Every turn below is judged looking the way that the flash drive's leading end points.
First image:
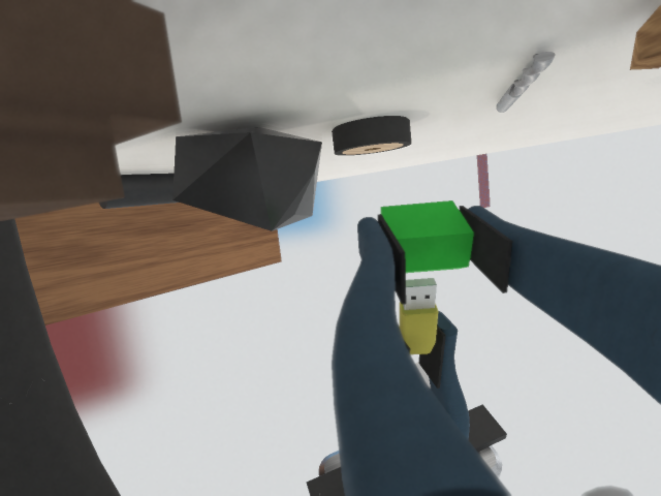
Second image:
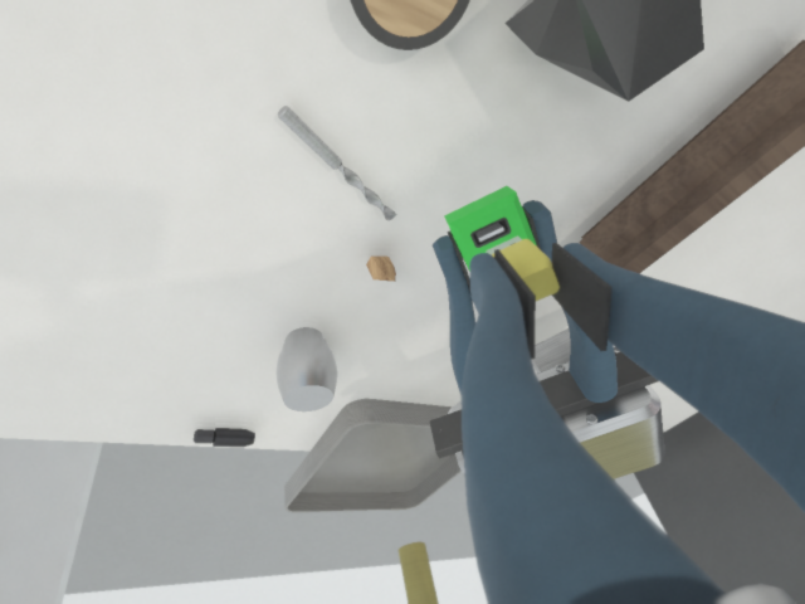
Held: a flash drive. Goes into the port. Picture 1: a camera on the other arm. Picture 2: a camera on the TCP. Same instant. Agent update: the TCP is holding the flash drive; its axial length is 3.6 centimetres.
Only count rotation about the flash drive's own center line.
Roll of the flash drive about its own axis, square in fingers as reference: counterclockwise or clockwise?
Counterclockwise
